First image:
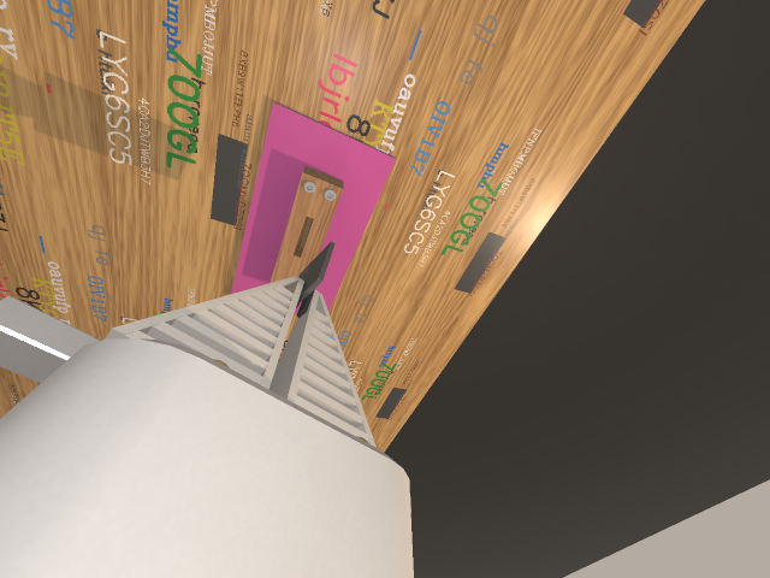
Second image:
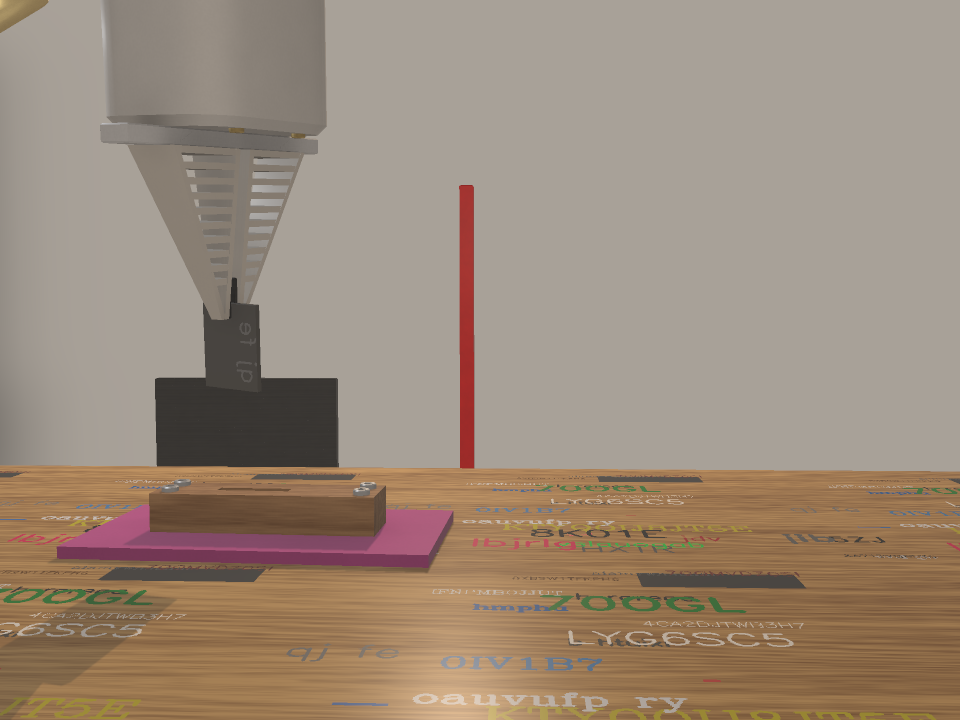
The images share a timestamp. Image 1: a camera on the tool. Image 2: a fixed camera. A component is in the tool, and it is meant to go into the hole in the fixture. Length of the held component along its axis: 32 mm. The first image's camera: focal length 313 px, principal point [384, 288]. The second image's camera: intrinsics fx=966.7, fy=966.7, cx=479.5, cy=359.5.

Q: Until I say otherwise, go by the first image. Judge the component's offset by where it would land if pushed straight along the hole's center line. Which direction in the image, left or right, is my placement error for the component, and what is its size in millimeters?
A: Right, 9.1 mm

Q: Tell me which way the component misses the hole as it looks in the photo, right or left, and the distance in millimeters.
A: Right, 9.1 millimeters
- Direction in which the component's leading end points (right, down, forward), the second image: [-0.01, 0.98, 0.18]

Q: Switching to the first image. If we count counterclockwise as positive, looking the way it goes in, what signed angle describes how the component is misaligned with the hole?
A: -20°

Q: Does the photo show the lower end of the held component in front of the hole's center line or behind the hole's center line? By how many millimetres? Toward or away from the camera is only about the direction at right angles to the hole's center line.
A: In front, 9.1 mm
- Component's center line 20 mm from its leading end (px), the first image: [308, 281]
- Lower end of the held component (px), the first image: [317, 258]

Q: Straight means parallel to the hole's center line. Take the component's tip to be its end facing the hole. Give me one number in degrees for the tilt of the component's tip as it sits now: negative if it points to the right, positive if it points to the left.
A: -7°

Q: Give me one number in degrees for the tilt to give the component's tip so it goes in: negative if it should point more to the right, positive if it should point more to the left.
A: +7°
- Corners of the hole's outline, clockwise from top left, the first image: [306, 216], [313, 218], [300, 257], [293, 255]
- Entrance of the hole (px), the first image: [303, 237]
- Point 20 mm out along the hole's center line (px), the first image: [298, 254]
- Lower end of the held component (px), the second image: [233, 389]
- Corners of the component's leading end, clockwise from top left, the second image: [205, 386], [209, 385], [261, 391], [257, 392]
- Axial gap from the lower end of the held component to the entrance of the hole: 35.7 mm
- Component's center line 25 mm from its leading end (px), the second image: [231, 321]
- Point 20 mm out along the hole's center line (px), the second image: [253, 434]
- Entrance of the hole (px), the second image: [254, 489]
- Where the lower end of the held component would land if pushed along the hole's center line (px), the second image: [235, 484]
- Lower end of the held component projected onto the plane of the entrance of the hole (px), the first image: [322, 227]
